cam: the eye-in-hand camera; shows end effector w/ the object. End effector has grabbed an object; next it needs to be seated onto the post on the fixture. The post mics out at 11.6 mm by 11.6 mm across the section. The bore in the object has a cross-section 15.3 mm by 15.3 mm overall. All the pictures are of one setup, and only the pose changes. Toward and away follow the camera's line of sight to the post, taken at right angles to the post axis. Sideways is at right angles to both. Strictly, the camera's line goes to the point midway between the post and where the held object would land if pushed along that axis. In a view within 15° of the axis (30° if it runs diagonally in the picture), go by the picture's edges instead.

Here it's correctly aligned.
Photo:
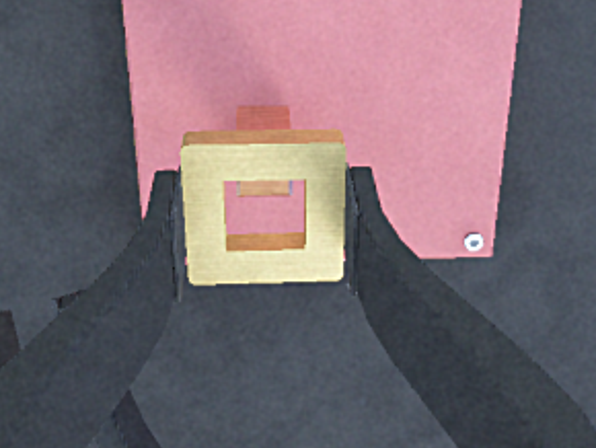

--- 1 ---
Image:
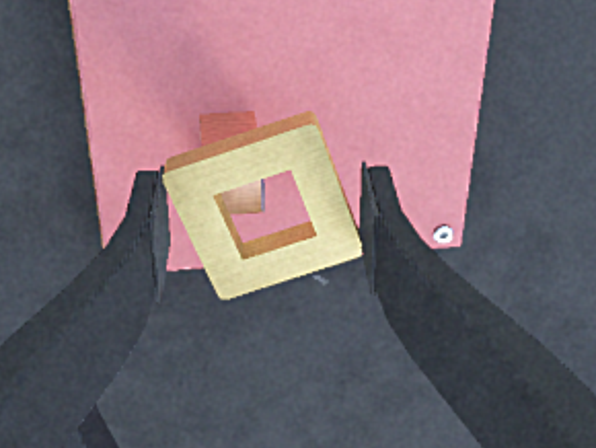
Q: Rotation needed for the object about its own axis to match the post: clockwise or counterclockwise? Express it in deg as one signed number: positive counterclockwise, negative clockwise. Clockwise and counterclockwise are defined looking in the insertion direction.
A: -19
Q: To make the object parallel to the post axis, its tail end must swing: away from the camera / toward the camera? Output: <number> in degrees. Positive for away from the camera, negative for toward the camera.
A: 7
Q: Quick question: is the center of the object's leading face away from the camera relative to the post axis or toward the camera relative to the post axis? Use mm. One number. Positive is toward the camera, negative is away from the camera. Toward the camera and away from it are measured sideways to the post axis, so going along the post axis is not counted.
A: -0.7

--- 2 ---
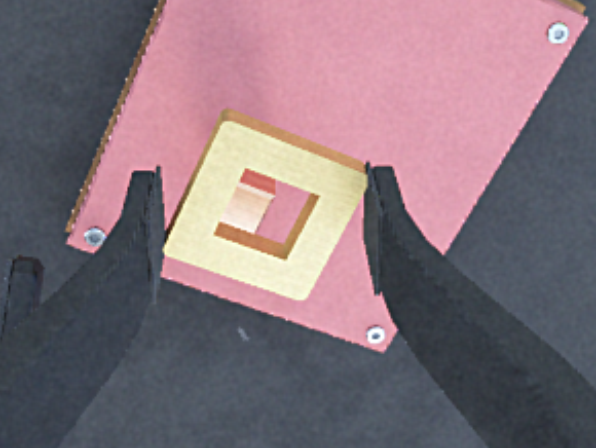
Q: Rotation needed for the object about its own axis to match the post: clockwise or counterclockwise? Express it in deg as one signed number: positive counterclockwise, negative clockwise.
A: 0
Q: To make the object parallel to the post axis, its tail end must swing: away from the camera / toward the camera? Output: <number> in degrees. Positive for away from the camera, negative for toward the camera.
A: 1
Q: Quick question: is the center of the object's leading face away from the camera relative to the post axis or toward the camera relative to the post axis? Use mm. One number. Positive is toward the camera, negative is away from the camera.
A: 8.5

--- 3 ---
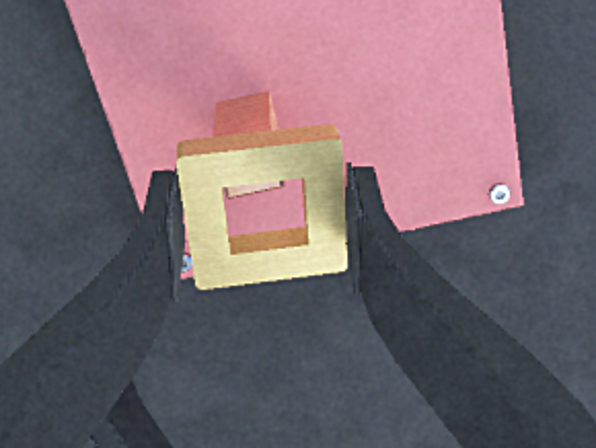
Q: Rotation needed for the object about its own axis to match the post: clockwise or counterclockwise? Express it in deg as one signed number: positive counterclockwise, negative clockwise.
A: 9
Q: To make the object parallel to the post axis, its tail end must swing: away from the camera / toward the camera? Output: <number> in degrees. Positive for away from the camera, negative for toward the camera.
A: -2
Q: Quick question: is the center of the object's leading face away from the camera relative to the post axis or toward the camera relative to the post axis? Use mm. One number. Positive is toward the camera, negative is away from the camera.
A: -5.6

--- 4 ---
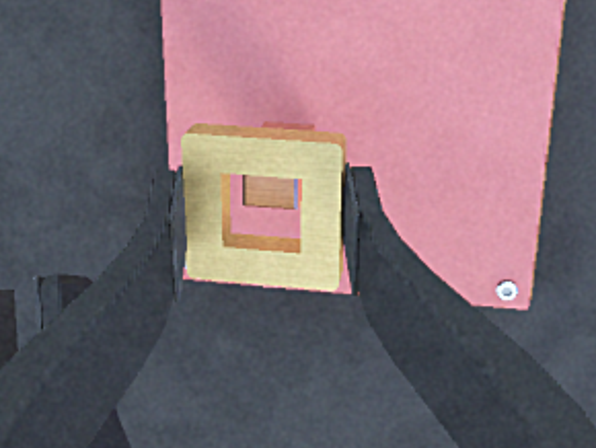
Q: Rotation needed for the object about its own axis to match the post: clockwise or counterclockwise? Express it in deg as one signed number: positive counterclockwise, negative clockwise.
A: 0
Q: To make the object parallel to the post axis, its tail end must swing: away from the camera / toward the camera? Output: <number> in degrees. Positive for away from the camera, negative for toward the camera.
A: 0
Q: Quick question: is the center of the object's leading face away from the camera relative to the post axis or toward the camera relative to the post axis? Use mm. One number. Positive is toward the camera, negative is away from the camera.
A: 0.8

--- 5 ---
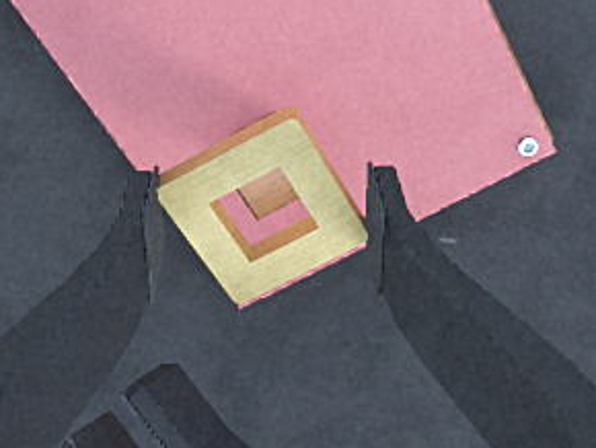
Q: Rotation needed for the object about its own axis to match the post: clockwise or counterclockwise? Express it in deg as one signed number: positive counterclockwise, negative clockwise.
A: 0
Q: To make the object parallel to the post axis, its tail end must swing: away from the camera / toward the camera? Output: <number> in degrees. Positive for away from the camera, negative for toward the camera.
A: 0
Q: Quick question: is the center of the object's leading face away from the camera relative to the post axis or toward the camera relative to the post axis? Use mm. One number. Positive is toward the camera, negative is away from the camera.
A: 1.5

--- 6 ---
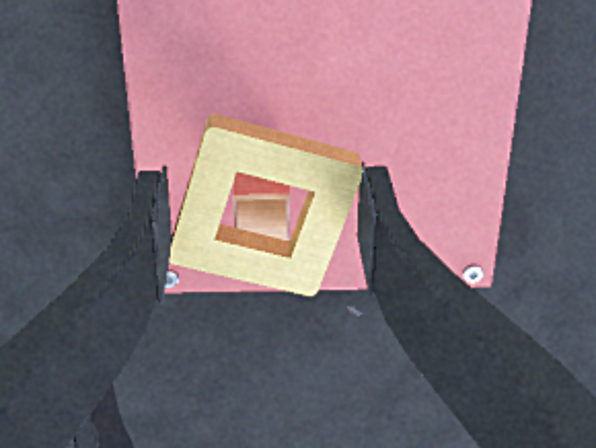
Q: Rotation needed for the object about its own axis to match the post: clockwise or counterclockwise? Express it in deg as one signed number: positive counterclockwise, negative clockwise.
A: 18
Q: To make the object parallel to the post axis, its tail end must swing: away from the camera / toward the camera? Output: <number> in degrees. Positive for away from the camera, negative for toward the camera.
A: 4
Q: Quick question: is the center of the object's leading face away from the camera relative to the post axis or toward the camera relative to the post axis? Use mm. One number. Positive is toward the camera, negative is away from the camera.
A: 9.3

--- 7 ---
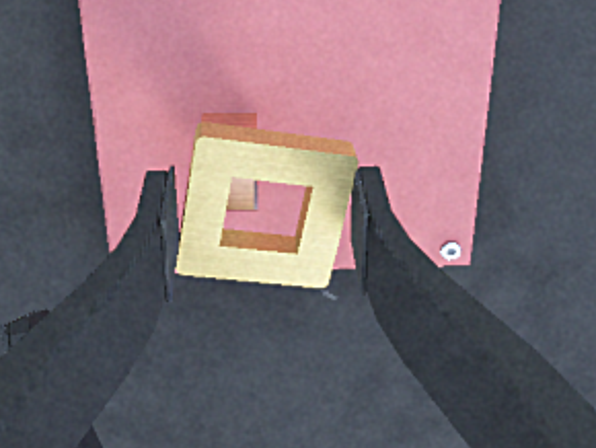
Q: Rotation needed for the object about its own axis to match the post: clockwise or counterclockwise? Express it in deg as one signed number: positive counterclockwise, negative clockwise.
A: 11
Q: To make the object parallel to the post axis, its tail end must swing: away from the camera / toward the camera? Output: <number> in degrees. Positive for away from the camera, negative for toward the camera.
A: 0
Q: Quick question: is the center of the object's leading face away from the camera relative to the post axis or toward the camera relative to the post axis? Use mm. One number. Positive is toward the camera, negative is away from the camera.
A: -0.5
